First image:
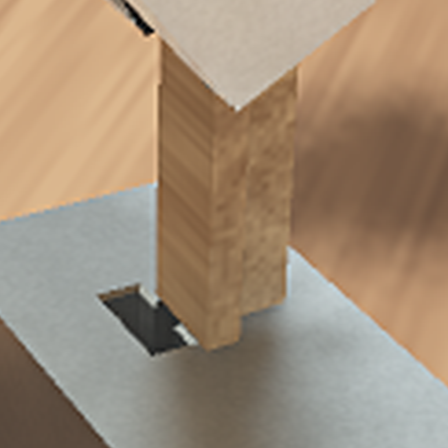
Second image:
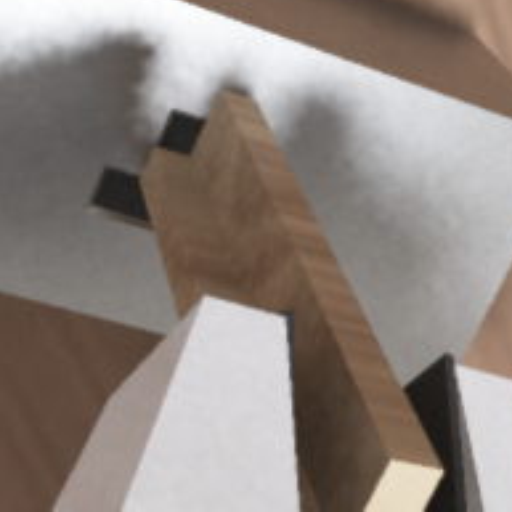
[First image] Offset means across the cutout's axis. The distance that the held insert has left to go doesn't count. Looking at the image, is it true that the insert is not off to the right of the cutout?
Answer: No

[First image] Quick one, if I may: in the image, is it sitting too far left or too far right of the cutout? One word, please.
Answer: right

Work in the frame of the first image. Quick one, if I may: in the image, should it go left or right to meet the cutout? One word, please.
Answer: left

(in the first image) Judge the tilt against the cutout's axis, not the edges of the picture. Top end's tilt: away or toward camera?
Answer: toward
